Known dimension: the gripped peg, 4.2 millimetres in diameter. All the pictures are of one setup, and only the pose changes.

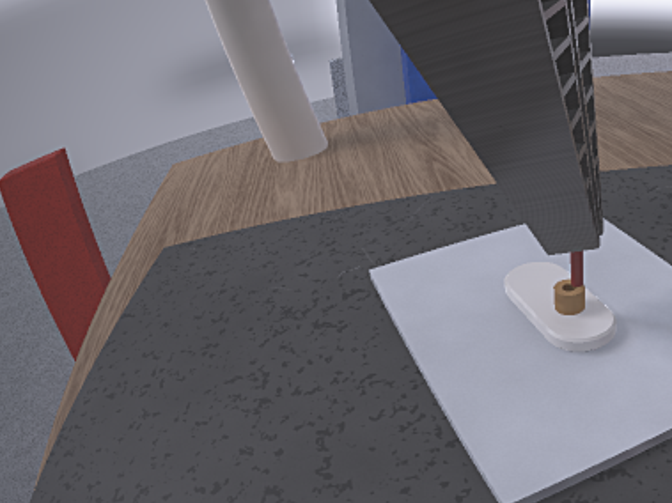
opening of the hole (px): x=569, y=287
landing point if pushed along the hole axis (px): x=577, y=284

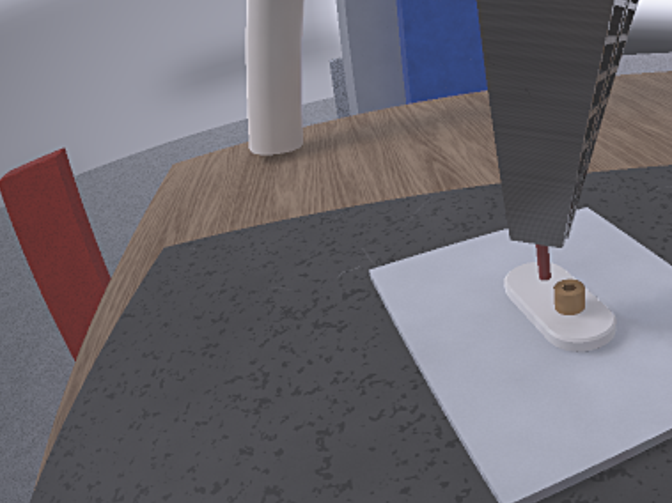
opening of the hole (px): x=569, y=287
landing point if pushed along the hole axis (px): x=545, y=283

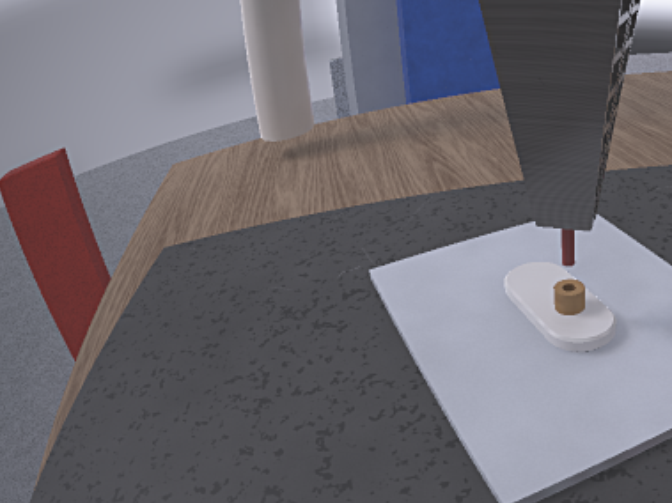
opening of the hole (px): x=569, y=287
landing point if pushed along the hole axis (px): x=569, y=287
